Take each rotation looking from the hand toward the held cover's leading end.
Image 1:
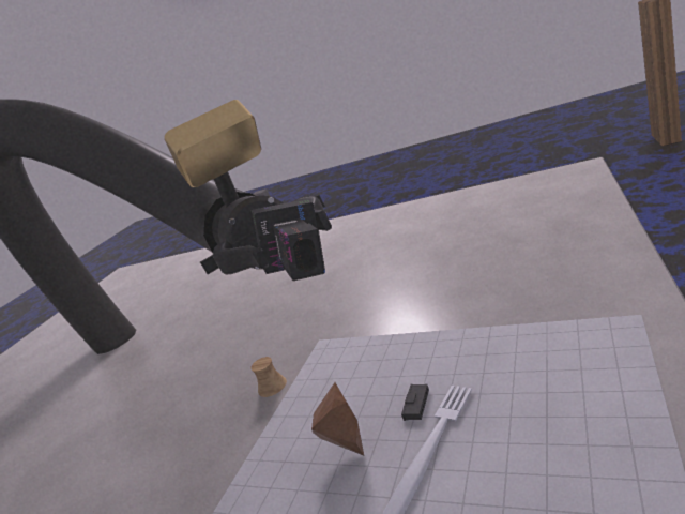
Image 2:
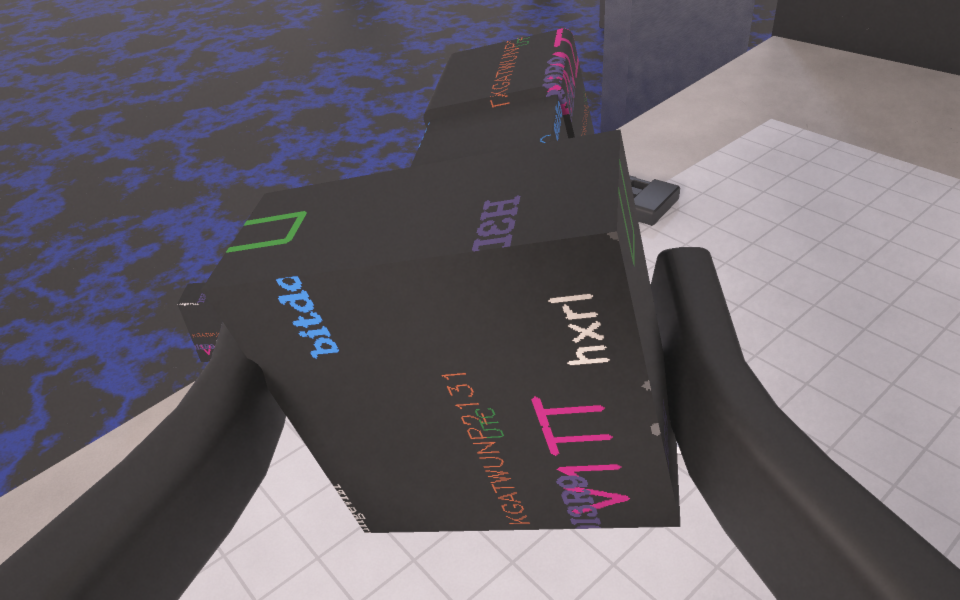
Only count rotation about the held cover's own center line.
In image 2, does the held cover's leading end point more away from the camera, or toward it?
Away
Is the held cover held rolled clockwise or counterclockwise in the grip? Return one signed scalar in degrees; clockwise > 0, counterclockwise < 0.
-17
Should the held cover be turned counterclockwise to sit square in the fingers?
No
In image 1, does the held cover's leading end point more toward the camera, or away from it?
Toward
